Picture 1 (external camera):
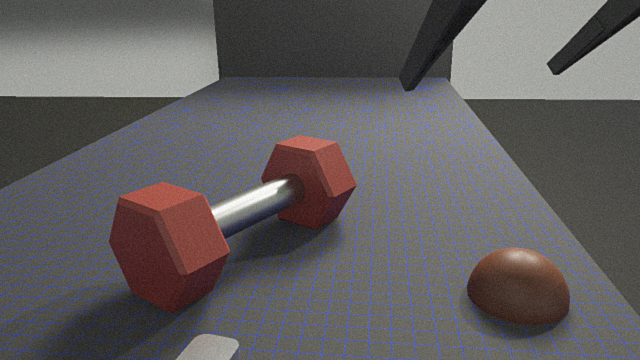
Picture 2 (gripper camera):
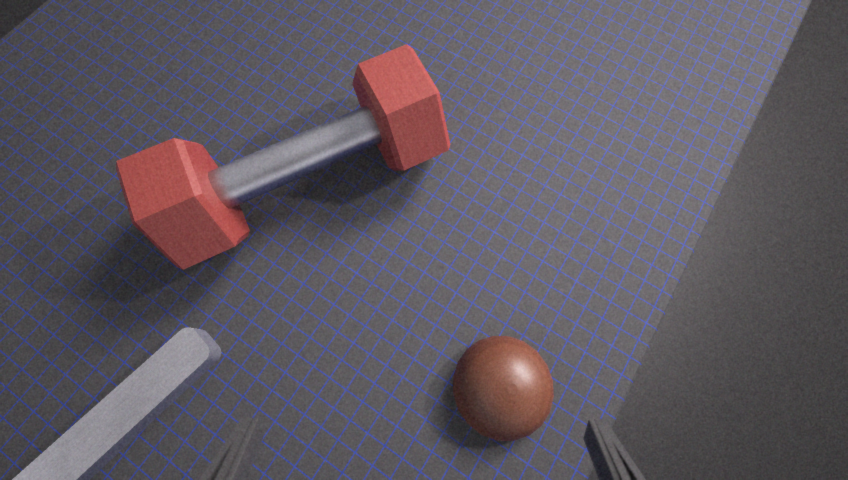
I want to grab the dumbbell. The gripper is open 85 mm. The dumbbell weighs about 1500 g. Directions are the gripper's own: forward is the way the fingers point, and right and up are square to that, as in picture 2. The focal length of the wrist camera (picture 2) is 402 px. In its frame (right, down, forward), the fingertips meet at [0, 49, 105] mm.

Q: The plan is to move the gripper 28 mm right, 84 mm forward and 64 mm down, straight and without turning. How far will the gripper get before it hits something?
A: All the way

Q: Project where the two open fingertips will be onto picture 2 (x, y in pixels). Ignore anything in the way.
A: [395, 367] and [558, 368]

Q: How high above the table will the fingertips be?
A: 30 mm

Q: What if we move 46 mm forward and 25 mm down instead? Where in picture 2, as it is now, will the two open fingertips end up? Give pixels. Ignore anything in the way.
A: [315, 367] and [531, 367]

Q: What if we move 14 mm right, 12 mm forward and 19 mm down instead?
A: [330, 433] and [604, 435]

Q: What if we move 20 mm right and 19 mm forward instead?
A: [350, 373] and [630, 374]

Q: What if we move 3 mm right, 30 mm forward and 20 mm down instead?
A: [310, 391] and [552, 392]
